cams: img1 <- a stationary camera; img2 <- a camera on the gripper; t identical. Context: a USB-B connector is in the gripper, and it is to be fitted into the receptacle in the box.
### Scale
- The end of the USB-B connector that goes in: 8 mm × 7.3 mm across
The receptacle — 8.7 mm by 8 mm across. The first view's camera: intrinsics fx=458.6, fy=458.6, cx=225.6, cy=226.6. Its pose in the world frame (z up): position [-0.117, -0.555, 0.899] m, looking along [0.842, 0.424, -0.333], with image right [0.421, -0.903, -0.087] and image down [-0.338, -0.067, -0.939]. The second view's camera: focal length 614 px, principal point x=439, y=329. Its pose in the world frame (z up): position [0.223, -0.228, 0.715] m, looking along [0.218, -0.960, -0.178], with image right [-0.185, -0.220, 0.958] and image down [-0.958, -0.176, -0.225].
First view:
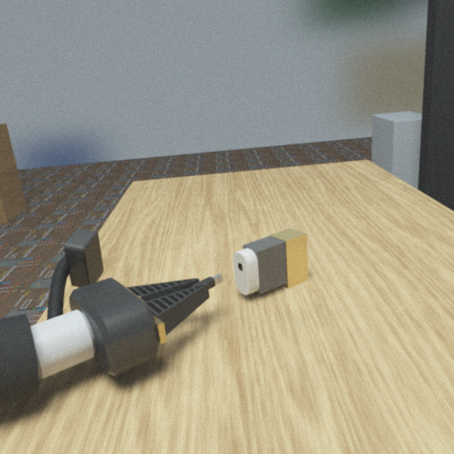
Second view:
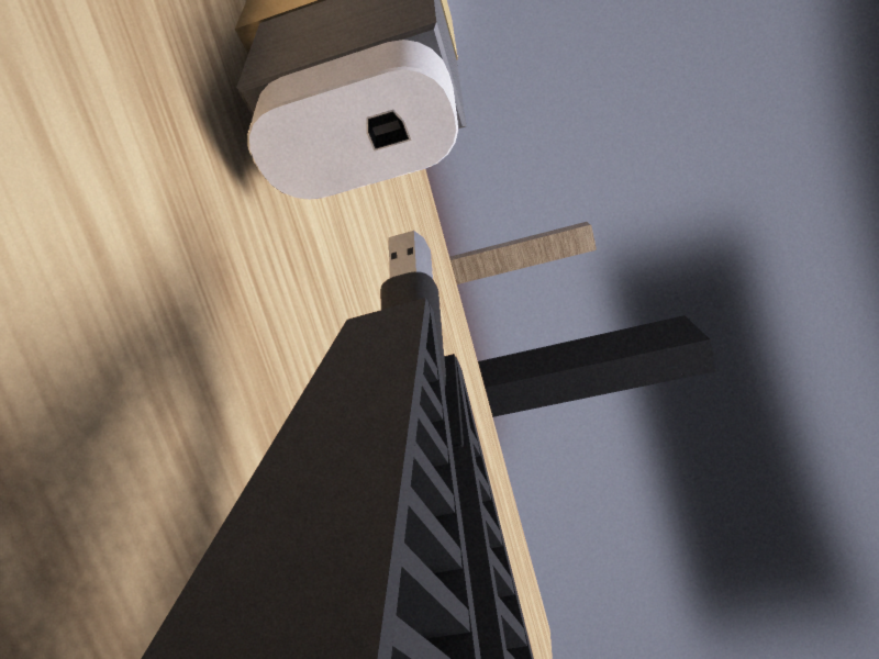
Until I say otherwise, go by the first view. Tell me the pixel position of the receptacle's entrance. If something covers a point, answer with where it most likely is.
x=240, y=266
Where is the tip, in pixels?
x=220, y=277
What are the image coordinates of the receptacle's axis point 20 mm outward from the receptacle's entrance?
x=225, y=272
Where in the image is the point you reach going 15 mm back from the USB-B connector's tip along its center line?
x=210, y=282
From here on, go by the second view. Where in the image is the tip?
x=407, y=243
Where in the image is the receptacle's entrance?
x=386, y=129
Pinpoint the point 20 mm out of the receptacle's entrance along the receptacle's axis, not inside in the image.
x=385, y=178
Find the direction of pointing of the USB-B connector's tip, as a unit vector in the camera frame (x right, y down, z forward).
[-0.07, -0.82, 0.56]
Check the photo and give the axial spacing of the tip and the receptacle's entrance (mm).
32.3 mm
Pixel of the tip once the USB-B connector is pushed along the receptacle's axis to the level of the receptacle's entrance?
x=405, y=159
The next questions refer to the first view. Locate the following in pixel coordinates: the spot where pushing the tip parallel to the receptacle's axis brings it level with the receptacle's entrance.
x=245, y=267
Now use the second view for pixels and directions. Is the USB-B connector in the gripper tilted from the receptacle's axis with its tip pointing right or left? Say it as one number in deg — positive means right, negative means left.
-1
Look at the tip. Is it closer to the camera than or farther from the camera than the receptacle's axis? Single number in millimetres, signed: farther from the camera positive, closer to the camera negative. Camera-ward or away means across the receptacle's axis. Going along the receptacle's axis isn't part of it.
8.0
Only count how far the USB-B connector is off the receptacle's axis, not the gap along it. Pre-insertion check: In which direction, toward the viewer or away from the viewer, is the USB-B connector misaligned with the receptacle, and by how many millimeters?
Away from the viewer, 8.0 mm
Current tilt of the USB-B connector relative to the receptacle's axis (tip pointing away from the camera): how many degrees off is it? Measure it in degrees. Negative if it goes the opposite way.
-8
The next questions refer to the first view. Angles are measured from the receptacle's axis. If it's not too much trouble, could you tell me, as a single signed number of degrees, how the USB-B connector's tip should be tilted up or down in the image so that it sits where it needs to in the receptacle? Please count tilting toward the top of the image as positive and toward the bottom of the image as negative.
-5°
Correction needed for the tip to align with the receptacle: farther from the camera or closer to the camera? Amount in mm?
Farther, 8.7 mm
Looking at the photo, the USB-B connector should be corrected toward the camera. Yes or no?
No
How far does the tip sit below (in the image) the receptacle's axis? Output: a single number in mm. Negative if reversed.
2.9
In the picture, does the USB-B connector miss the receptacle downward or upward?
It misses downward in the picture.
